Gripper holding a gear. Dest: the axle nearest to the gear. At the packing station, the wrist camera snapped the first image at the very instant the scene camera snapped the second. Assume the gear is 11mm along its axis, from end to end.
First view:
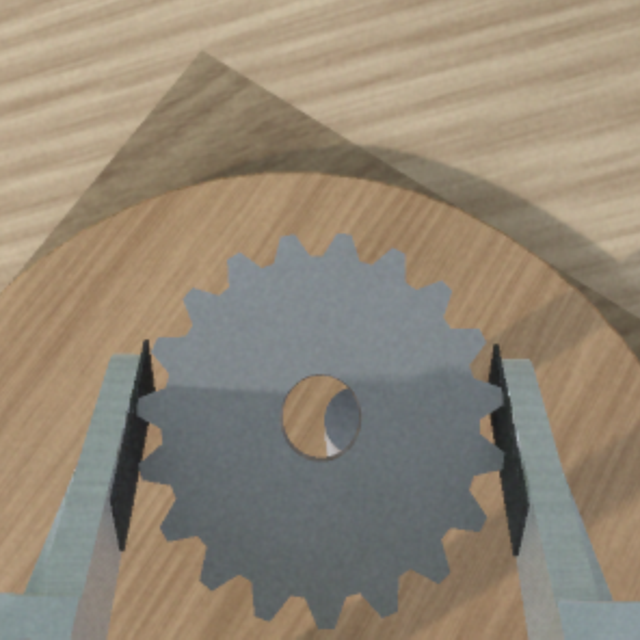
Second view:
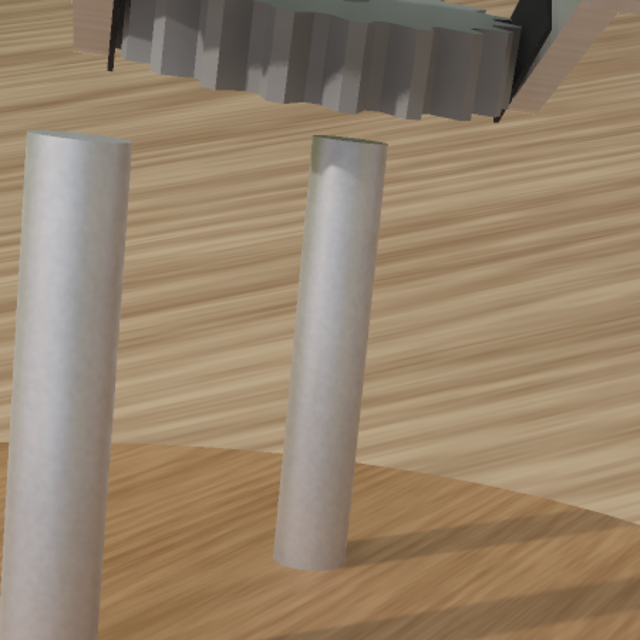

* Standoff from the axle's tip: 7.8 mm
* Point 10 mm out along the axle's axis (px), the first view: (357, 412)
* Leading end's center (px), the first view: (320, 415)
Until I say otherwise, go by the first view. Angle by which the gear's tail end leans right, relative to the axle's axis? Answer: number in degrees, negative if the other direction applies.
+1
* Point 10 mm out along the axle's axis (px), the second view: (357, 64)
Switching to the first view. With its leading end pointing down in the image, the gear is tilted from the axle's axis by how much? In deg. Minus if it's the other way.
-8
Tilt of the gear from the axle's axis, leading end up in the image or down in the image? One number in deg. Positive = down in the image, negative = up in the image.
-8
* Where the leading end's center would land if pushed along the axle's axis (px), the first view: (321, 421)
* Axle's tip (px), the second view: (350, 139)
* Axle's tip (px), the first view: (356, 420)
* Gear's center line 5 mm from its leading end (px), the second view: (320, 37)
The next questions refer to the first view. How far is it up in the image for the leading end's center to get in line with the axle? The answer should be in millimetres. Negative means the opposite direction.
+0.2
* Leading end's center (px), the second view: (315, 75)
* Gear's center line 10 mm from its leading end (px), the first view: (320, 417)
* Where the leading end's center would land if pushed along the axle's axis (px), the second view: (309, 135)
